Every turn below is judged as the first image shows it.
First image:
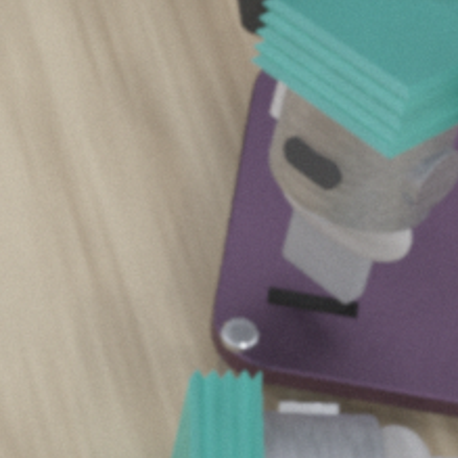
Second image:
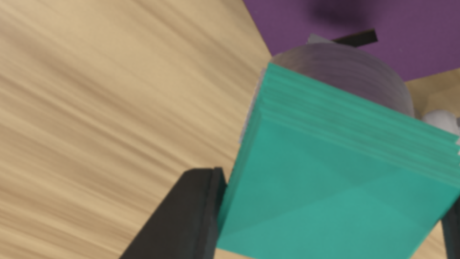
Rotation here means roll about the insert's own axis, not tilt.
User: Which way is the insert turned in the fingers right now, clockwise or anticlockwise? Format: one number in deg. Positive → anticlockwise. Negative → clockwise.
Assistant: -23
